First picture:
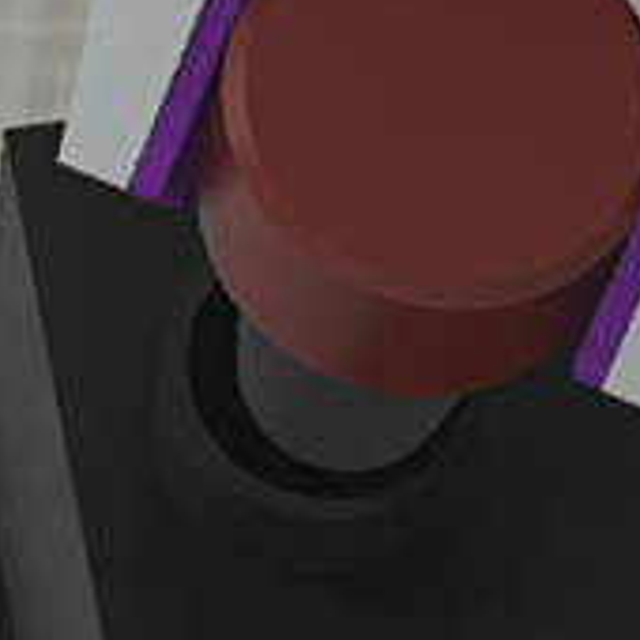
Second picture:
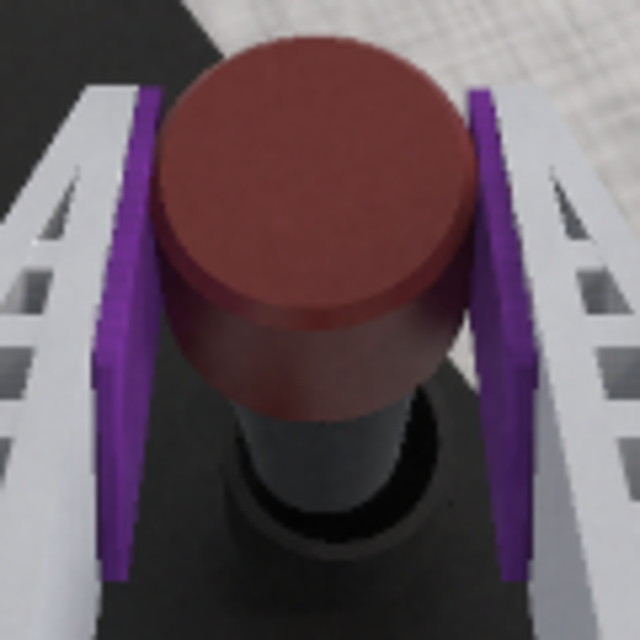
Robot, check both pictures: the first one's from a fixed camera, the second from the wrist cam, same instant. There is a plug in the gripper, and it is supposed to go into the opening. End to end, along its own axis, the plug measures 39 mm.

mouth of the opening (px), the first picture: [327, 366]
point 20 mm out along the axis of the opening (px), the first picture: [367, 228]
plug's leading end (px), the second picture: [324, 434]
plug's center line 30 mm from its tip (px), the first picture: [422, 163]
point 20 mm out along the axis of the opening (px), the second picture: [339, 308]
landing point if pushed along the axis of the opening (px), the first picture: [343, 373]
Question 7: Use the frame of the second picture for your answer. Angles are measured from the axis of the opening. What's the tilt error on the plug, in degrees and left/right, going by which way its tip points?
2° right
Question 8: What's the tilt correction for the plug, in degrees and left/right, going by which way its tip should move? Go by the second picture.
2° left
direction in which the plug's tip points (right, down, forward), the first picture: [-0.06, 0.35, 0.94]
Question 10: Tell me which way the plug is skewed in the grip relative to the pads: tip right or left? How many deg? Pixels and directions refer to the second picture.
right, 2°
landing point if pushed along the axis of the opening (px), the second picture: [324, 436]
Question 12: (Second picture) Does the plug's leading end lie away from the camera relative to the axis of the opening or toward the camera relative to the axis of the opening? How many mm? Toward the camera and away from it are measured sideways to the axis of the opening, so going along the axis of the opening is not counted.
0.0 mm
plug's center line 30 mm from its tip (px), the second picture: [315, 233]
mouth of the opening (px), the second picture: [337, 436]
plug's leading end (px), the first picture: [344, 371]
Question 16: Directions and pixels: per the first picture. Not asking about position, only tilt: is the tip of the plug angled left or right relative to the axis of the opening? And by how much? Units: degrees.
left, 2°
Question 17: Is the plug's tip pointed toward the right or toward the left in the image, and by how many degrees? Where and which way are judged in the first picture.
Toward the left, 2°
